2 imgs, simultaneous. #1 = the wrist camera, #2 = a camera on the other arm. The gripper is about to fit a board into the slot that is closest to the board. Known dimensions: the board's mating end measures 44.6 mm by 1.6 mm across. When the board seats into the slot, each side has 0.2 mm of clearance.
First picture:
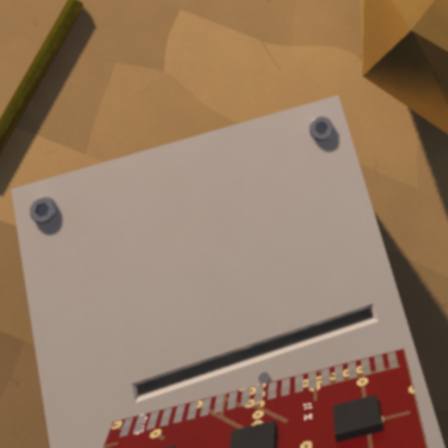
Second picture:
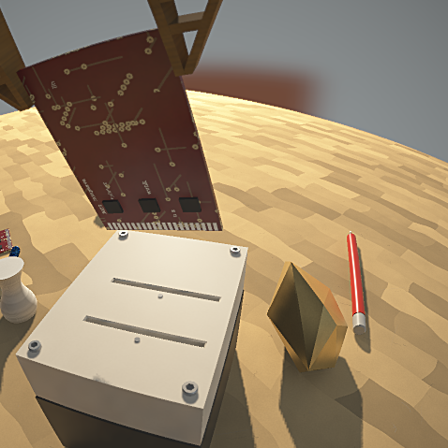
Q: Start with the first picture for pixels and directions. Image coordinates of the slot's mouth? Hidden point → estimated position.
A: (257, 351)
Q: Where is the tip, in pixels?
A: (259, 389)
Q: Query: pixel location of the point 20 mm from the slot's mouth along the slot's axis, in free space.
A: (258, 377)
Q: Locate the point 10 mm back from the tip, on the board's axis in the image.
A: (254, 438)
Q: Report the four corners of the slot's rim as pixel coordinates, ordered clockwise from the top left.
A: (135, 385), (371, 307), (374, 318), (137, 398)
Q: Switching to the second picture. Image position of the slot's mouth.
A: (163, 289)
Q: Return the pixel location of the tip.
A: (161, 228)
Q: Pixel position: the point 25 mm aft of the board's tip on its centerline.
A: (137, 174)
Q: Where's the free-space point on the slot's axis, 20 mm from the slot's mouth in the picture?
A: (161, 246)
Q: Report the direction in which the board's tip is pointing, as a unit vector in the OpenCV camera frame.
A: [0.26, 0.57, 0.78]
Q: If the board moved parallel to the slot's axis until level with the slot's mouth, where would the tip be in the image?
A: (164, 289)
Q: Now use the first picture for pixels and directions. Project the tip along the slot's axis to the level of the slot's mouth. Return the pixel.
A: (258, 351)
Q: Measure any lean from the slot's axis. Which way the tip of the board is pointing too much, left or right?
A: It points too much to the right.
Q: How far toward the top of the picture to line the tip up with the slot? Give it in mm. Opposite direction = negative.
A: 0.0
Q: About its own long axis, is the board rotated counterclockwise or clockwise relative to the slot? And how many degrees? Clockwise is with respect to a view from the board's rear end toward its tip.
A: 1 deg clockwise
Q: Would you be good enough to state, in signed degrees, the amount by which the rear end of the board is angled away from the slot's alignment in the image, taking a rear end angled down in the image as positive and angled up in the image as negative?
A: +21°
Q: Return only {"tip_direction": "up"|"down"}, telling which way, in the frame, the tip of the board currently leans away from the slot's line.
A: {"tip_direction": "up"}
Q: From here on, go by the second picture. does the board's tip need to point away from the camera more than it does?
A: no
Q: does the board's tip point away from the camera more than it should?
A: yes
